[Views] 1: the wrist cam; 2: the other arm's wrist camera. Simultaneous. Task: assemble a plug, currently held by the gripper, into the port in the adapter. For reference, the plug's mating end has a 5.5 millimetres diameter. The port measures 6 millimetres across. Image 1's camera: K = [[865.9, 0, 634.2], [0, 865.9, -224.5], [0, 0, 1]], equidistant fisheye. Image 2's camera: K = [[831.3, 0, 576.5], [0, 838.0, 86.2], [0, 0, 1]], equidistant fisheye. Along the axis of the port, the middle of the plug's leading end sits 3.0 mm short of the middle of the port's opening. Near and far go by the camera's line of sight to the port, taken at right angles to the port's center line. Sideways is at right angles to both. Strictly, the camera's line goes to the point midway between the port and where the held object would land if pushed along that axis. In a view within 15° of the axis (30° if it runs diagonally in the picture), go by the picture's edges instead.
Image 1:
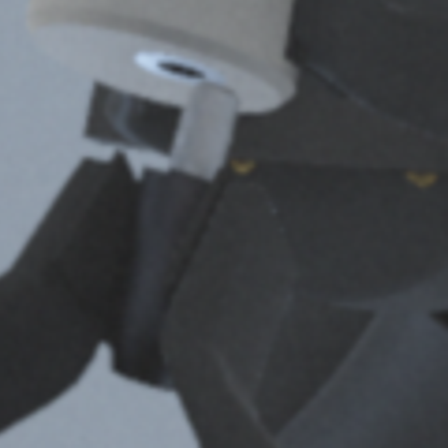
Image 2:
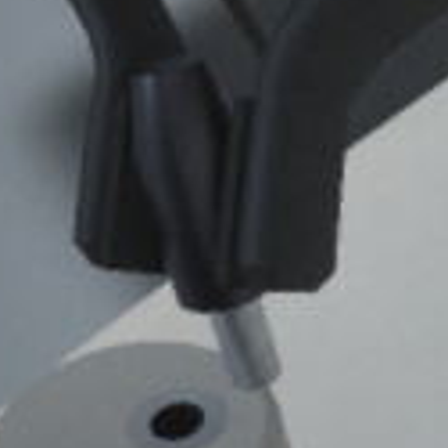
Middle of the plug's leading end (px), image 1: [218, 87]

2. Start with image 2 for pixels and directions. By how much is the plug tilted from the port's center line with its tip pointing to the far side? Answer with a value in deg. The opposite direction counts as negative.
-6

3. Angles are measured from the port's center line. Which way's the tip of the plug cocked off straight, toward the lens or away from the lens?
Toward
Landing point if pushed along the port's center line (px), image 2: [265, 402]
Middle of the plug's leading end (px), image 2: [258, 380]

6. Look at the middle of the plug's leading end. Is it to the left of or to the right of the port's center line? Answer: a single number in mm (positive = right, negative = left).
10
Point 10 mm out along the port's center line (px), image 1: [166, 153]
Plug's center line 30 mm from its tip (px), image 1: [148, 358]
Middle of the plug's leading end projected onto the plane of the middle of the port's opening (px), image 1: [222, 61]
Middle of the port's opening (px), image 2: [176, 421]
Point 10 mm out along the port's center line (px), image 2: [150, 342]
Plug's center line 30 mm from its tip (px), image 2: [175, 92]
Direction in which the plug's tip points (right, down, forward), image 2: [0.11, 0.95, 0.28]

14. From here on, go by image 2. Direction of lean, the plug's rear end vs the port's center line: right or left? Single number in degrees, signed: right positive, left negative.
-3

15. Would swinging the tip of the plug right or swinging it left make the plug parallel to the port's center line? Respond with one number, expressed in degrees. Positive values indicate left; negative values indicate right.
3
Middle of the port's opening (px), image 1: [181, 69]
